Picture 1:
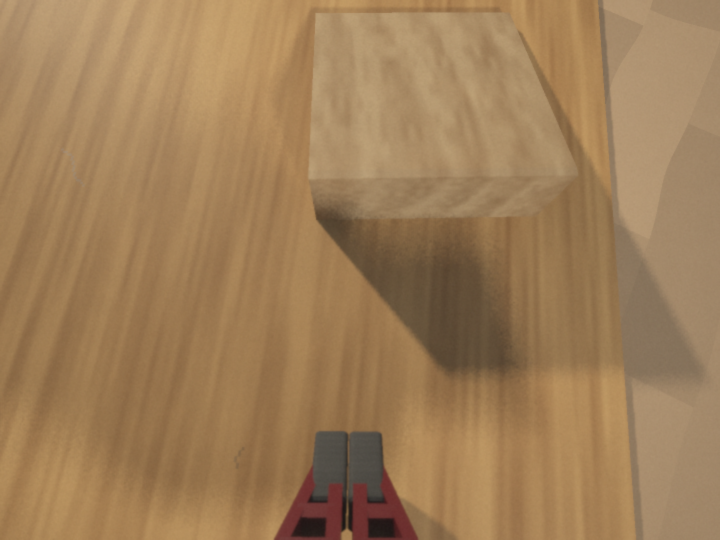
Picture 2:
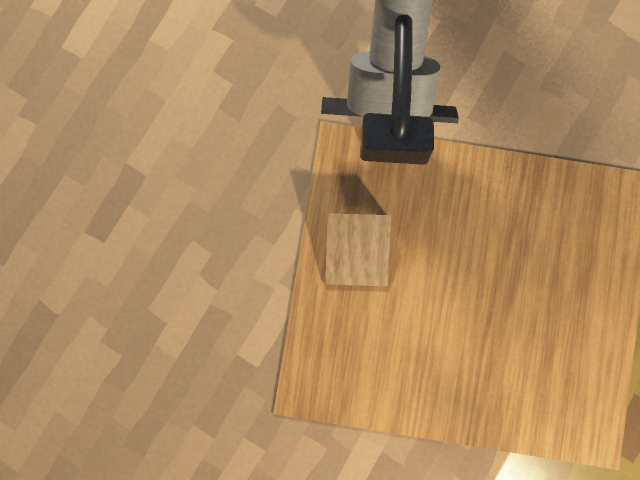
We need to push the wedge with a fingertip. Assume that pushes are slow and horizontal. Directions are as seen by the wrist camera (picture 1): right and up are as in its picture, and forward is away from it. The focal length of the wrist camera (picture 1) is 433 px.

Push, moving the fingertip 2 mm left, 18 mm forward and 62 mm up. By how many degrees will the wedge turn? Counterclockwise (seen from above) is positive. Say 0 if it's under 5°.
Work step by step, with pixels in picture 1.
The push goes from (348, 447) to (342, 171).
In picture 1, it goes mostly up.
The center of mass is at (425, 120).
The push's line passes left of the center of mass.
Pushing up, left of the center of mass, turns it clockwise.
Answer: -13

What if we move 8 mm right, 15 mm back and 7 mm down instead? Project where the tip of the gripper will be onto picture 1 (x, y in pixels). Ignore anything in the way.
(390, 520)
